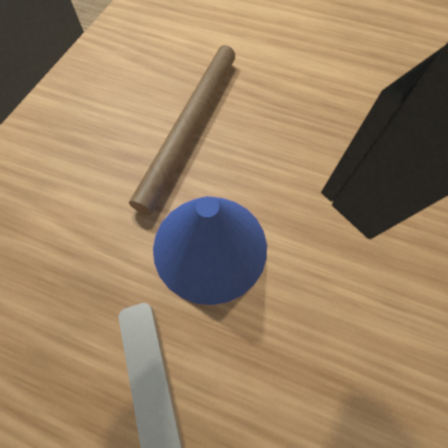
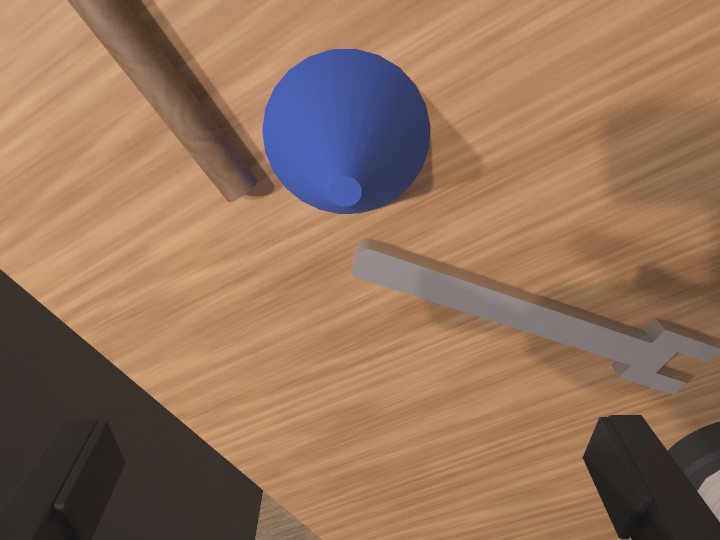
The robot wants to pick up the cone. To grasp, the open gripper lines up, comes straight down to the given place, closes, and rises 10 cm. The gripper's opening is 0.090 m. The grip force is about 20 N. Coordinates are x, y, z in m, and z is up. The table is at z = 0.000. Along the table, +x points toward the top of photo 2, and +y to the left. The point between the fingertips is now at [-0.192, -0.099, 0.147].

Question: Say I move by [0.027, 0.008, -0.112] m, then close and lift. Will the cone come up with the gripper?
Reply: No

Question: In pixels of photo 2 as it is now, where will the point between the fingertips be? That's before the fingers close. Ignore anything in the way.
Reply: [330, 123]

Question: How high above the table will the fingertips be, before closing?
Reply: 0.035 m

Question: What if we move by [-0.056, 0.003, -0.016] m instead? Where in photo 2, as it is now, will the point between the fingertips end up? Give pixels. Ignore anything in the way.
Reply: [345, 519]

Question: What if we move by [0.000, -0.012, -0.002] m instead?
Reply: [419, 432]

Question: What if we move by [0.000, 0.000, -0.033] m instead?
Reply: [354, 326]
